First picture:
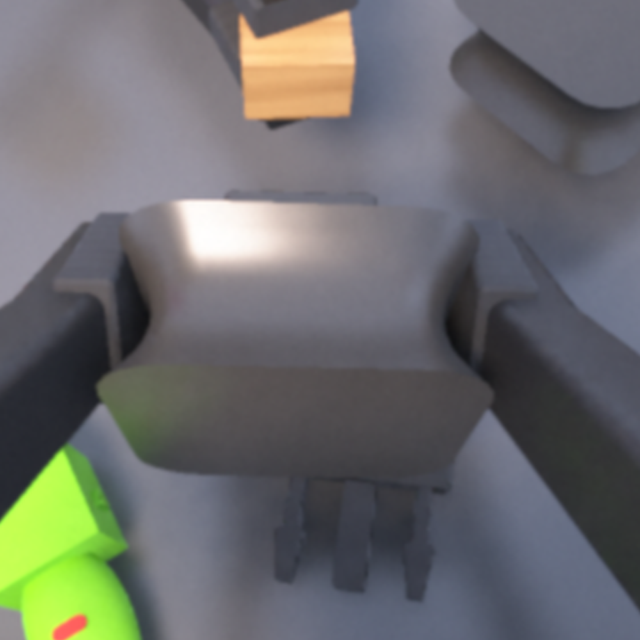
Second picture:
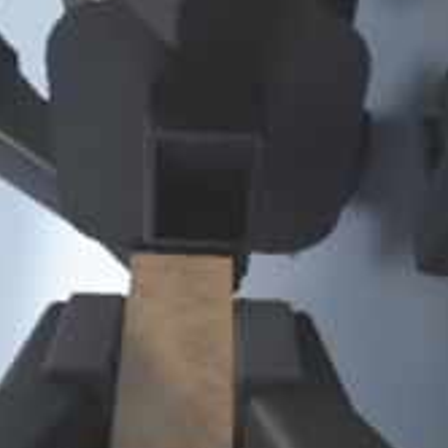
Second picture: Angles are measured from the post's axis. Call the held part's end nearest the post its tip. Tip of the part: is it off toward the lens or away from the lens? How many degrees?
Away from the lens, 5°
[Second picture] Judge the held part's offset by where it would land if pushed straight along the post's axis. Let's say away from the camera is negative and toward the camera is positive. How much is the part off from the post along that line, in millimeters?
+1 mm
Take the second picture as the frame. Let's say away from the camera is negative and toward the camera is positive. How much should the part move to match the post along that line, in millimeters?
-1 mm
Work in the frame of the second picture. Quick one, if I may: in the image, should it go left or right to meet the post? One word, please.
left
